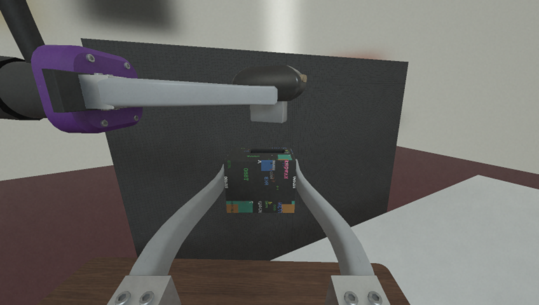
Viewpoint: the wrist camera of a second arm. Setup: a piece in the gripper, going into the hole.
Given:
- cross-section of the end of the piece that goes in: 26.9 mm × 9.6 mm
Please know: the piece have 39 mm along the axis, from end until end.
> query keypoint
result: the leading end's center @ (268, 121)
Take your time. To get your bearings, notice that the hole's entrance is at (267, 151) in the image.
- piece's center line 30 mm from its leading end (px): (268, 80)
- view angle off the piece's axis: 82.9°
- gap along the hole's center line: 26 mm
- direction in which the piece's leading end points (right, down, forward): [0.00, 0.96, 0.28]
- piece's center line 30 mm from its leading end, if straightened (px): (268, 80)
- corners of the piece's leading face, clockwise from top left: (251, 121), (256, 119), (286, 121), (281, 122)
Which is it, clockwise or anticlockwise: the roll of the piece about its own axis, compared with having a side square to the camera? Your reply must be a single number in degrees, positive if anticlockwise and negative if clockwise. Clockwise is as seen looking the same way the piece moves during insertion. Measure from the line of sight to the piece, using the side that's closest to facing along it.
-23.9
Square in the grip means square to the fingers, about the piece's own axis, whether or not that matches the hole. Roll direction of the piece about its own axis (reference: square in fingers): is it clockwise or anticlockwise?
clockwise
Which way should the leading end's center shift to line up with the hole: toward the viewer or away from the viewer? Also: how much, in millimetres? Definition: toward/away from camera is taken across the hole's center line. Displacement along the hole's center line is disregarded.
Hard to tell from this view: probably between 2 mm toward and 11 mm away. A closer look or another angle would help.
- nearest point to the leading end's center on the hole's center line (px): (267, 120)
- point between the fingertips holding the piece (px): (276, 95)
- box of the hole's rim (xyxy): [250, 149, 284, 152]
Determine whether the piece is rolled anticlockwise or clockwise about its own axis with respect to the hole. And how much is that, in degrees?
clockwise, 23.6°
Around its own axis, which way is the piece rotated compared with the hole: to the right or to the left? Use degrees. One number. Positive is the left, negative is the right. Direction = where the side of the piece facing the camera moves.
23.6
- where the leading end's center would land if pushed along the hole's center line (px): (268, 153)
